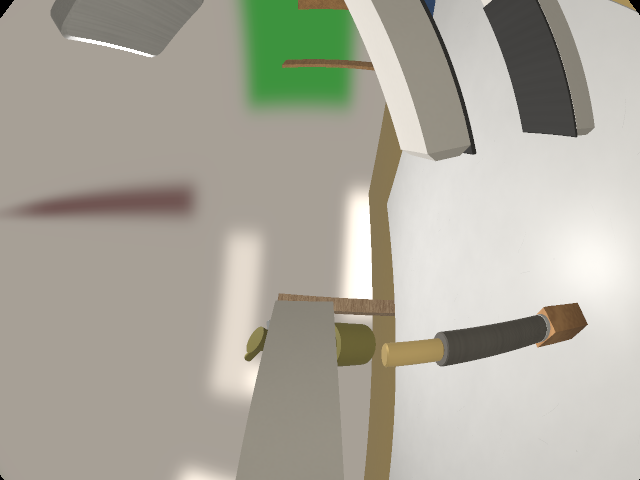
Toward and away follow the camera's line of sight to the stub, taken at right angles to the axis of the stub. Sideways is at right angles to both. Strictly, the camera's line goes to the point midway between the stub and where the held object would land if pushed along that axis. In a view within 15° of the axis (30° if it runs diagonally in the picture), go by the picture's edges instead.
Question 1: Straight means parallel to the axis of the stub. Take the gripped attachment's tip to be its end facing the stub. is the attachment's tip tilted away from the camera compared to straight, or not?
yes
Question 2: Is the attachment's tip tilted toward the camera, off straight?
No.
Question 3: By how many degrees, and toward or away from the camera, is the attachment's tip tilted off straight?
34 degrees, away from the camera.
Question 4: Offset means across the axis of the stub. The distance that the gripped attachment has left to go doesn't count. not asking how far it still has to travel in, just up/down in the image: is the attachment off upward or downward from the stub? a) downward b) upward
b
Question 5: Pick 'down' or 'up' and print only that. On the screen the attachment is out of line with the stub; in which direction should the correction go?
down
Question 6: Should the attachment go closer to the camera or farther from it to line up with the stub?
Closer
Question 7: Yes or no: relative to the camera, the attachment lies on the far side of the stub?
Yes
